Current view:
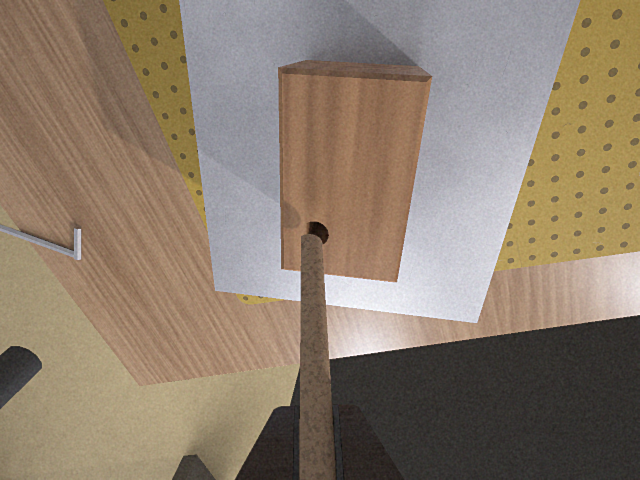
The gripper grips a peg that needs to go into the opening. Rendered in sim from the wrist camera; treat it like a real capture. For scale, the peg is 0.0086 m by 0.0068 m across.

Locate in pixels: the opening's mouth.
(314, 234)

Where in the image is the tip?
(308, 244)

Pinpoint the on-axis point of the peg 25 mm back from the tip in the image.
(309, 306)

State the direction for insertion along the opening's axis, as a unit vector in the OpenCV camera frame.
[0.14, -0.48, 0.87]

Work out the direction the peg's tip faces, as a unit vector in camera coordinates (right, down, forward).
[-0.04, -0.66, 0.75]

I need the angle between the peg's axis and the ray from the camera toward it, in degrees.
42

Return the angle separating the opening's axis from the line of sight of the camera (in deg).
29

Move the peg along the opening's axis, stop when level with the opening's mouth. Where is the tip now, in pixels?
(312, 233)

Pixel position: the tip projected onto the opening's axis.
(311, 244)

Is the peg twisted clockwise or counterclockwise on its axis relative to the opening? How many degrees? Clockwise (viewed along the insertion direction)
0°

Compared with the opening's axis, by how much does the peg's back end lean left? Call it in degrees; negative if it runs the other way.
-14

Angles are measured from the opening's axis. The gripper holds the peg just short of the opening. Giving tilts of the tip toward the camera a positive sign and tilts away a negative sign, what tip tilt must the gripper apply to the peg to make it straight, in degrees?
-9°

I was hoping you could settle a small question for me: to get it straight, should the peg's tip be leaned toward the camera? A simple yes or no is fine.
No

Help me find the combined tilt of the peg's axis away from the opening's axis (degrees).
16
